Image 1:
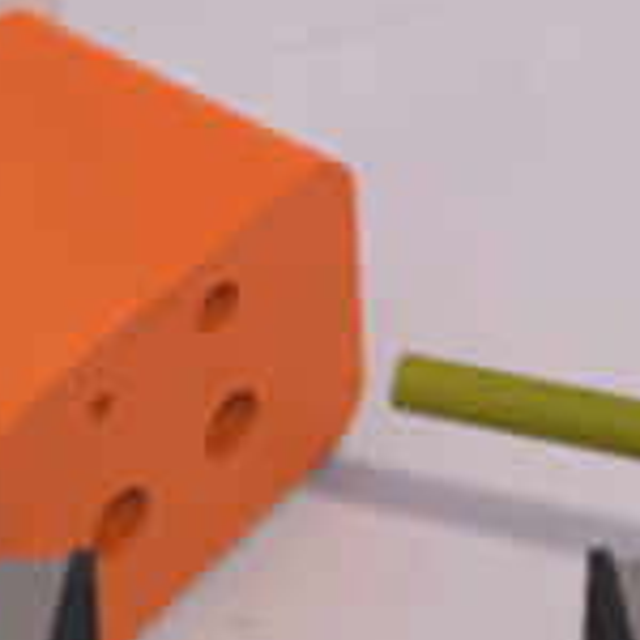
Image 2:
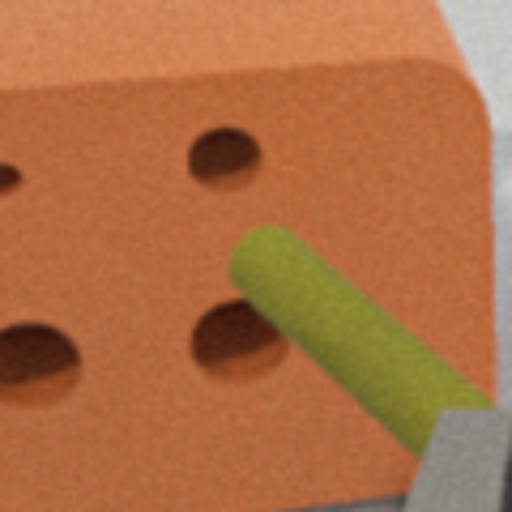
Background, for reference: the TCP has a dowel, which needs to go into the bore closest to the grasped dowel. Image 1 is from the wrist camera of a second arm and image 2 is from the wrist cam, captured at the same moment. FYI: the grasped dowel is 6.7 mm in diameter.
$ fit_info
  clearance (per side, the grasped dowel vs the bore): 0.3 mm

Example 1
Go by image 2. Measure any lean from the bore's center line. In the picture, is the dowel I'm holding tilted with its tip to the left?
Yes
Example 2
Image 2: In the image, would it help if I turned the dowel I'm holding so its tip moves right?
Yes
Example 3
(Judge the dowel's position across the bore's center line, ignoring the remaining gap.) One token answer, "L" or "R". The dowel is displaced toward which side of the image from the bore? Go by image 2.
R
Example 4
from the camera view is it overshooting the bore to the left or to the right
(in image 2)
to the right
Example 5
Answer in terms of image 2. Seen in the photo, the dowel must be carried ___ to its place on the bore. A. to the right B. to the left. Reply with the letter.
B
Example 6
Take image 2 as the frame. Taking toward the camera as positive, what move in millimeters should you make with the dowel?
-2 mm
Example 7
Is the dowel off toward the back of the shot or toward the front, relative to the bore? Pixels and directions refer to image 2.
Toward the front
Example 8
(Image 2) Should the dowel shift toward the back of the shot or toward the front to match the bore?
Toward the back
